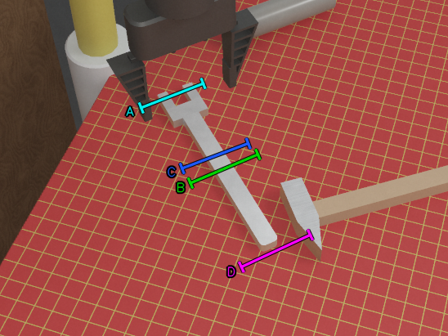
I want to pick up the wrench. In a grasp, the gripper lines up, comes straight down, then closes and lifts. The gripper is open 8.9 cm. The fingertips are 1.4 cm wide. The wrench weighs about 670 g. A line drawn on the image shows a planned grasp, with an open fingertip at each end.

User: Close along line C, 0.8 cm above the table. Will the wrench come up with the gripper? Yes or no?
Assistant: Yes
